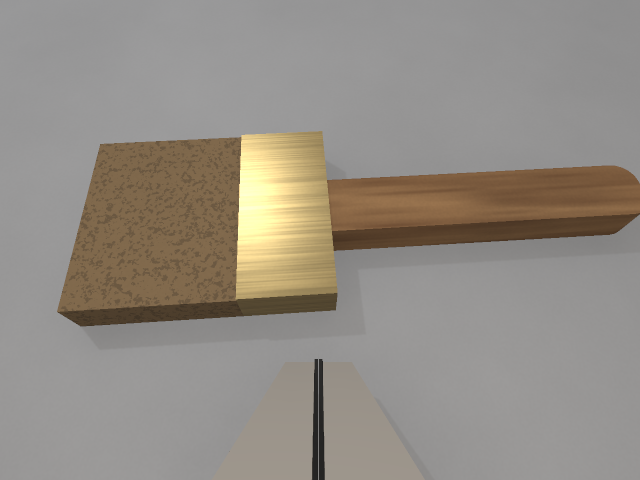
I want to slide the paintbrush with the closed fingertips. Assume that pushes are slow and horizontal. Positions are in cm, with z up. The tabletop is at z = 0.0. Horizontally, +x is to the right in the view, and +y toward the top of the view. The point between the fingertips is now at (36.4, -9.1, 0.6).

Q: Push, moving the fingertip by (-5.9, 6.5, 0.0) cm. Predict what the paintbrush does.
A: It slides, and turns clockwise by about 30° (seen from above).
